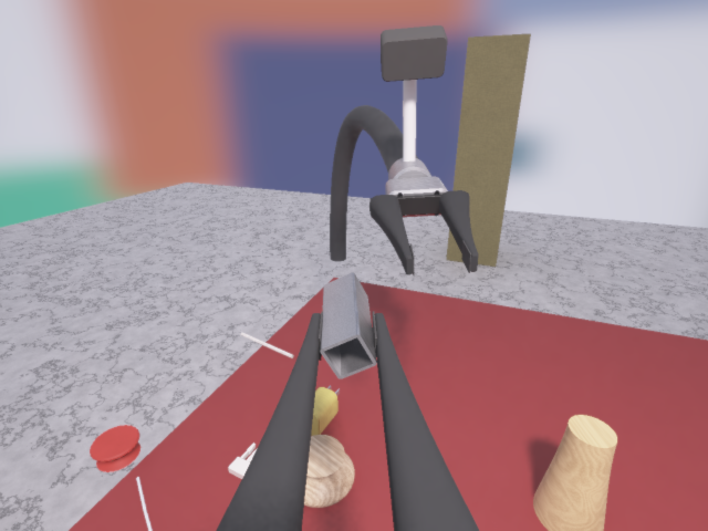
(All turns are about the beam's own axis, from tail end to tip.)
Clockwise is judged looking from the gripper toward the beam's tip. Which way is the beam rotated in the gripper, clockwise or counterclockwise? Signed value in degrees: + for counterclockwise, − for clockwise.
27

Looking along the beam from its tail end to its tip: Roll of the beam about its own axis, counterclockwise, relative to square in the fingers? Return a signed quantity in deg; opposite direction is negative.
27

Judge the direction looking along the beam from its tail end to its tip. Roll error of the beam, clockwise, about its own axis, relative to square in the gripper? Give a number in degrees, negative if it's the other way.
-27

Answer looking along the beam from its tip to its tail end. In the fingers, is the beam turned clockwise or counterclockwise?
Clockwise
